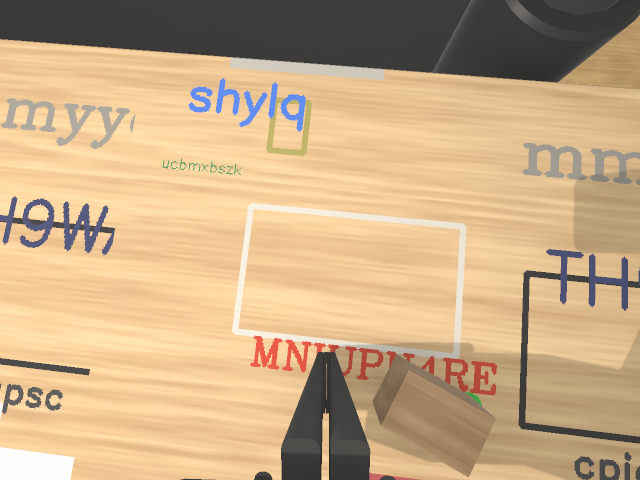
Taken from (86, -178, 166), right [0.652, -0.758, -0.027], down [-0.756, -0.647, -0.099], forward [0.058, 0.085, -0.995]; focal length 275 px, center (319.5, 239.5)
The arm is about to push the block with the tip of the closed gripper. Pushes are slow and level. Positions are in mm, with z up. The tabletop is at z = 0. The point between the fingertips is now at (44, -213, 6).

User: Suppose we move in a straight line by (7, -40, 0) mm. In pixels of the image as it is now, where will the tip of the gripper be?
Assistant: (389, 406)

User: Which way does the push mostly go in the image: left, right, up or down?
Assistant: right

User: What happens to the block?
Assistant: It slides, and turns counterclockwise by about 20° (seen from above).

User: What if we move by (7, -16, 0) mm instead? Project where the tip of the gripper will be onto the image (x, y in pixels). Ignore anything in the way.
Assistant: (356, 375)
